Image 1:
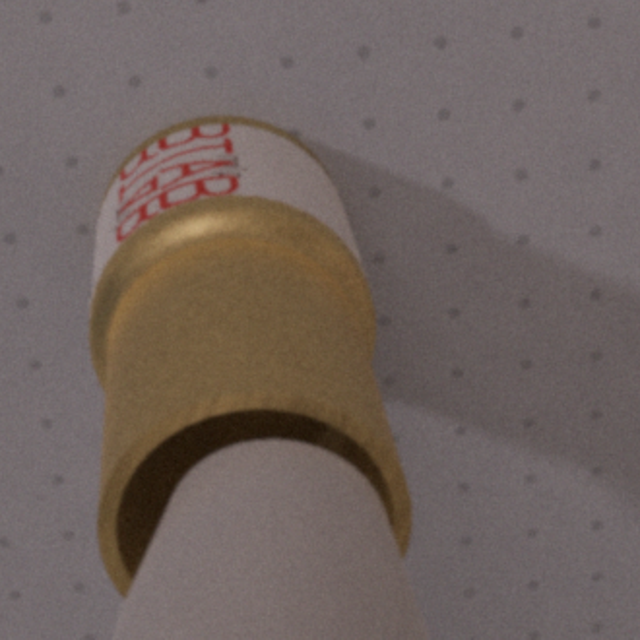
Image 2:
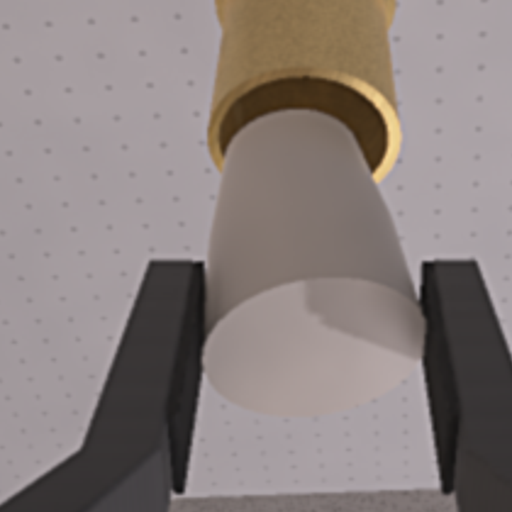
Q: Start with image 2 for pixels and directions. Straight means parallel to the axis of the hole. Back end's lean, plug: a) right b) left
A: a
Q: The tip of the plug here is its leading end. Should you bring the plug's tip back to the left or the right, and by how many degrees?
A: The right, 7°
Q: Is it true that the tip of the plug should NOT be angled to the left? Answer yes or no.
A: yes
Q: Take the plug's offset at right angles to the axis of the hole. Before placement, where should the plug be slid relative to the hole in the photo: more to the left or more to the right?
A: It should be slid more to the right.
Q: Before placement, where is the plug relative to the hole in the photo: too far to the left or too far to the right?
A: It's too far to the left.
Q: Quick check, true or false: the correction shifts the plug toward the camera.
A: True
